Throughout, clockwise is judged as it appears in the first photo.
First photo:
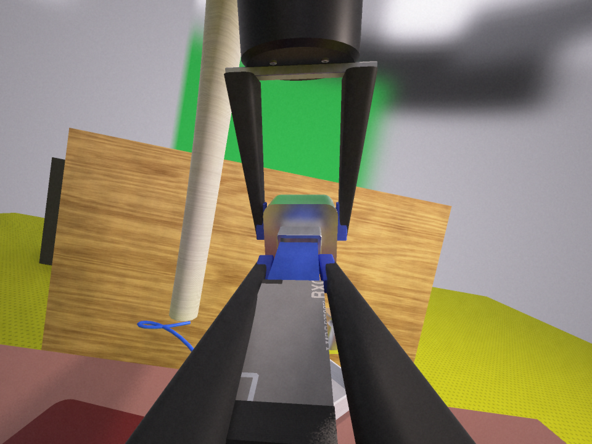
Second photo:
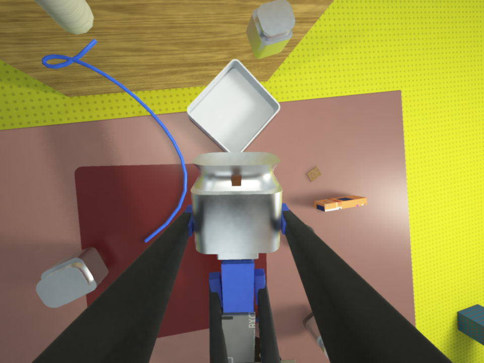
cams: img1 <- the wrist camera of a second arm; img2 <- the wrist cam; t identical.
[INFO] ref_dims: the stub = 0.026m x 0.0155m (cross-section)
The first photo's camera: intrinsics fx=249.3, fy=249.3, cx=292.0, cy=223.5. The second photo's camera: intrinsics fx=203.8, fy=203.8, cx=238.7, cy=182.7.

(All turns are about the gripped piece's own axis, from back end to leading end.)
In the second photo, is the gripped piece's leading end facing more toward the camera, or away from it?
Away
